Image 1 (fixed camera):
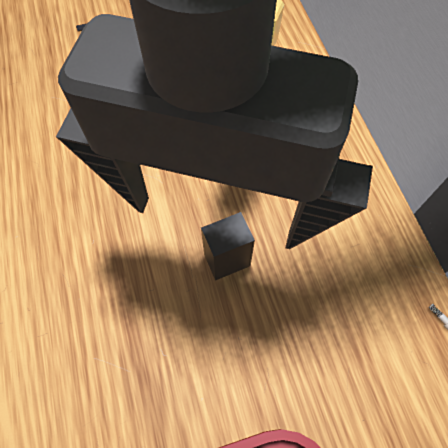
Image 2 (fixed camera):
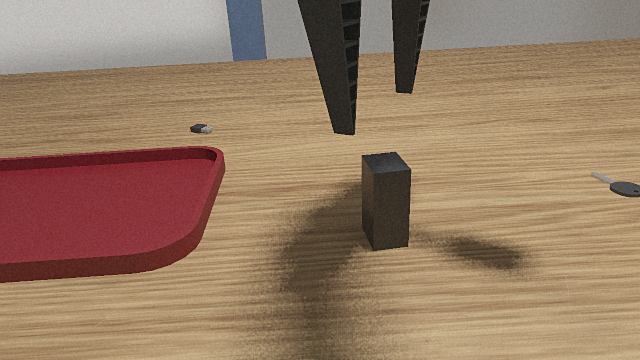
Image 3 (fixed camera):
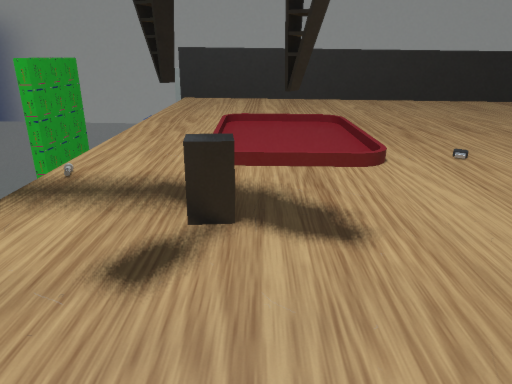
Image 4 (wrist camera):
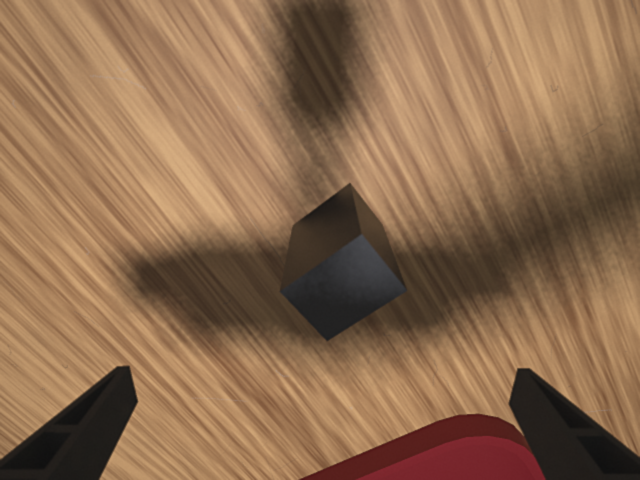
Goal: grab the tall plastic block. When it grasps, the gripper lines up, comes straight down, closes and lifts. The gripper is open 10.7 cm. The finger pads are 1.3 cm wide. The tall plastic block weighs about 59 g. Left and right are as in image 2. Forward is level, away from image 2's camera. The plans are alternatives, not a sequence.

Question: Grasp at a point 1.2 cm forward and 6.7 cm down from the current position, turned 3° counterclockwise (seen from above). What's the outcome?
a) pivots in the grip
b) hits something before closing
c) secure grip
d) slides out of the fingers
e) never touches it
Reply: d

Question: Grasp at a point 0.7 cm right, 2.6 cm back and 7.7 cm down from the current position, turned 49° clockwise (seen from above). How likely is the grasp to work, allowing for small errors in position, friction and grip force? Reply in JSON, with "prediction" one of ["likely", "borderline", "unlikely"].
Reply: {"prediction": "likely"}

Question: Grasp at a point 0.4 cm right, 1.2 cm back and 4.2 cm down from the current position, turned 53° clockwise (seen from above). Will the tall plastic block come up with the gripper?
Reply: Yes

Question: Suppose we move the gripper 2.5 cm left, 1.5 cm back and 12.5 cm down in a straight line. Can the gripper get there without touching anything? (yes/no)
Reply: no

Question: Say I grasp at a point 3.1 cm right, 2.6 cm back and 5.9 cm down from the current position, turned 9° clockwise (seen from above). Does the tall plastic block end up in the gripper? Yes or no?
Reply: No

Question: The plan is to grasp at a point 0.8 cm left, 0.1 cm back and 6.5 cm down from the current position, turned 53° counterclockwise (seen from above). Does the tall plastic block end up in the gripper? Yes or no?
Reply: Yes

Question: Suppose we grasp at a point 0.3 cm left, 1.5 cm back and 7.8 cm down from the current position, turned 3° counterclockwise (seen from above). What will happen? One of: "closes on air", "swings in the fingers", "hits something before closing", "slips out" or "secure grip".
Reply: secure grip

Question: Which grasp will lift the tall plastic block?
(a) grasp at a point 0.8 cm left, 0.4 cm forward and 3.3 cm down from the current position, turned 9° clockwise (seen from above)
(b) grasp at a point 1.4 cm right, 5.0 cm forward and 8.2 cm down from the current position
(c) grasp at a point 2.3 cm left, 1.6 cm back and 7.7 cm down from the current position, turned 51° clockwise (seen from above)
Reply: (c)

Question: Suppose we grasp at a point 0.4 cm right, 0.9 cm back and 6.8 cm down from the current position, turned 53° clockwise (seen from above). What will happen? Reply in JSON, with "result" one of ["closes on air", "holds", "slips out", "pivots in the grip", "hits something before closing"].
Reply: {"result": "holds"}
